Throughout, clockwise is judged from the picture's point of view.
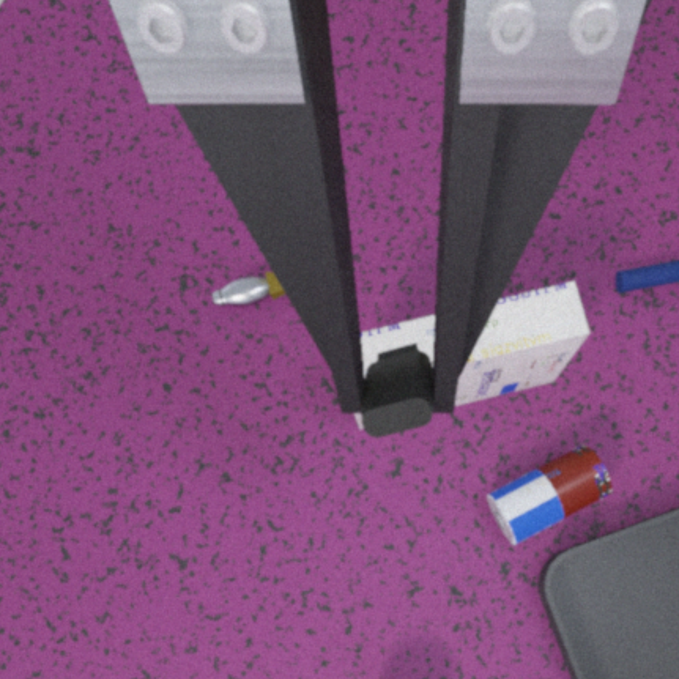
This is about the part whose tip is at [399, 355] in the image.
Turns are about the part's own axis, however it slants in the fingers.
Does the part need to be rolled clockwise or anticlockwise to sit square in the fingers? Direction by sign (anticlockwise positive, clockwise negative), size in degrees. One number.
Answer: -16
